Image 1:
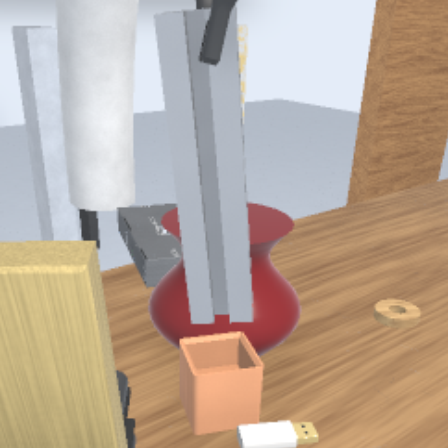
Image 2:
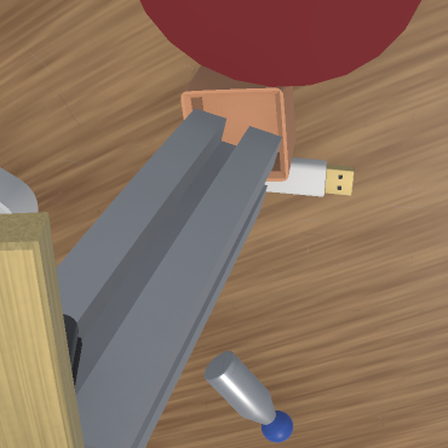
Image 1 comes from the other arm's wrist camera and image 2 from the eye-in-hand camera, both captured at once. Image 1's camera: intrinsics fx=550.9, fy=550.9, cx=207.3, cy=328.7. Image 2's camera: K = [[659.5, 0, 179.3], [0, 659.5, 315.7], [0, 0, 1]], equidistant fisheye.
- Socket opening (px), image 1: (220, 352)
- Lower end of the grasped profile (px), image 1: (223, 308)
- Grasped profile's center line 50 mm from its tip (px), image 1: (215, 214)
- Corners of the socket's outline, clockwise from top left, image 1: (185, 341), (238, 334), (257, 364), (198, 372)
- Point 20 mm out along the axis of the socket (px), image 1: (221, 319)
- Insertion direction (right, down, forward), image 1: [-0.02, 0.86, 0.50]
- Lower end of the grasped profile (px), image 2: (228, 161)
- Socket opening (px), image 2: (235, 136)
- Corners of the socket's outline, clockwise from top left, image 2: (189, 99), (274, 96), (280, 173), (199, 174)
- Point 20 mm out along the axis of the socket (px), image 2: (227, 159)
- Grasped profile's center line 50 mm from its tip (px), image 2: (179, 236)
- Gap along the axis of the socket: 26 mm
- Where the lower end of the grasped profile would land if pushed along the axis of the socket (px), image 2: (239, 132)
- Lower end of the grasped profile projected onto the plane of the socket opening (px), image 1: (221, 350)
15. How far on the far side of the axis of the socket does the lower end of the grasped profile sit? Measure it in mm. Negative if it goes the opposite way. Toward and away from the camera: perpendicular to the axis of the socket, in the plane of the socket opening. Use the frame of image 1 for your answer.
2
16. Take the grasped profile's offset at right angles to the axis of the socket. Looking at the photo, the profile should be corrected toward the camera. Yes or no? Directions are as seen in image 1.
Yes
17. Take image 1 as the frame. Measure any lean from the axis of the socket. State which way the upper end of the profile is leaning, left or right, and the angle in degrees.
Left, 6.1 degrees
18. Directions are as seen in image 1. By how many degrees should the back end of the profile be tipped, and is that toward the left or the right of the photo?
6.1°, toward the right.
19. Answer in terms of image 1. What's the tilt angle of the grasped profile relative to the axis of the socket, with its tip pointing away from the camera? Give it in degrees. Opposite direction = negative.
1.0
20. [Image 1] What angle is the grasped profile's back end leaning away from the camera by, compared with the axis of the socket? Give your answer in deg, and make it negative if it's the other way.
-1.0
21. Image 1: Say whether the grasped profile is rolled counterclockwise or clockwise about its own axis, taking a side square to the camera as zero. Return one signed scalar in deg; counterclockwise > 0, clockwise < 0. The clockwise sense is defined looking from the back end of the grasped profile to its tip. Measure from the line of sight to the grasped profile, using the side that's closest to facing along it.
-4.9
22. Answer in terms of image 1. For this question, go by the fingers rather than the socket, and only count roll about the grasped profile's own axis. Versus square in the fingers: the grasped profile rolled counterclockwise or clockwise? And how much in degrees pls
Clockwise, 12.1 degrees
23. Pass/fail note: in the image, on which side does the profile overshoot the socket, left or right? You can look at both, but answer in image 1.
Right
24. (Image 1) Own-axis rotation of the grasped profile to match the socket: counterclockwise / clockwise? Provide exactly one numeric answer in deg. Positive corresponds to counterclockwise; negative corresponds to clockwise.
18.8
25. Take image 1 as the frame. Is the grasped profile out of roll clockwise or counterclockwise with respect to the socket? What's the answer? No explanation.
Clockwise
